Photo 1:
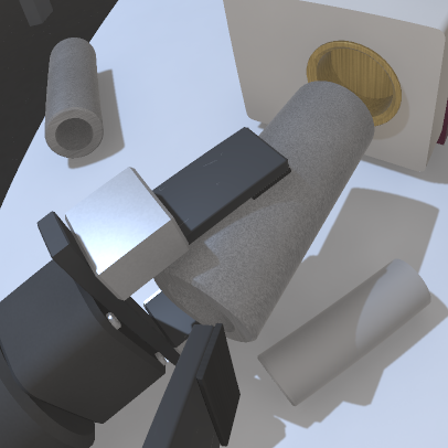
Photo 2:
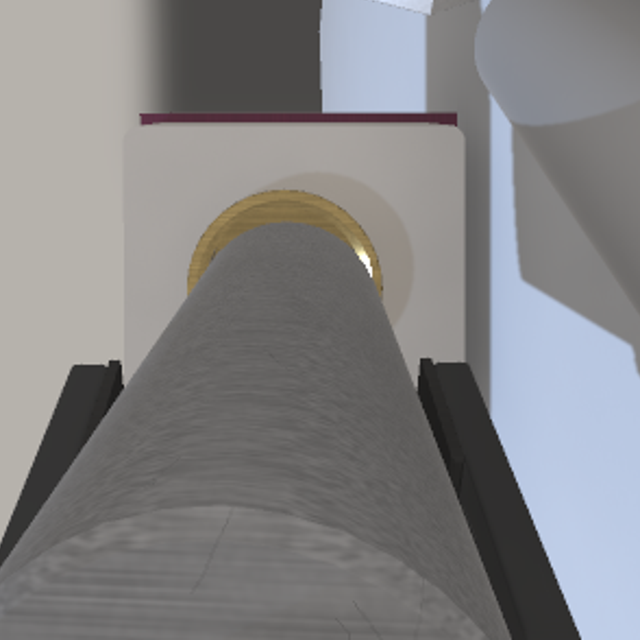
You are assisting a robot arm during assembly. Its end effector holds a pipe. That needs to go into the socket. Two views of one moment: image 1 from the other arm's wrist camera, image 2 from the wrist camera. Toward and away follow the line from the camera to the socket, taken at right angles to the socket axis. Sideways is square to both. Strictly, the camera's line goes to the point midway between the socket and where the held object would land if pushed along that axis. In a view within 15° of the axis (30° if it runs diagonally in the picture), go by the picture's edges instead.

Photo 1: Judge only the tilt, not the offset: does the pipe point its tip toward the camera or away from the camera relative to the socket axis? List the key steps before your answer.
Tip at (332, 119)
50 mm back along its center line: (270, 207)
If it were straight, that would be at (268, 210)
The difference has a component of 3.4 px toward the camera
At about 1.31 px/mm, that's 3.4 / 1.31 = 2.6 mm
Its tail end leans asin(2.6 / 50) = 3° that way, so its tip points away from the camera
=> away
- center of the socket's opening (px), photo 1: (351, 87)
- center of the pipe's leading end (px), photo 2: (287, 314)
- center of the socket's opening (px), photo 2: (284, 288)
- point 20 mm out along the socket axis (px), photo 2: (285, 317)
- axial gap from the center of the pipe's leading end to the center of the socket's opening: 21.9 mm
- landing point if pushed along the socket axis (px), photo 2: (286, 283)
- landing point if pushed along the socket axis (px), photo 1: (354, 88)
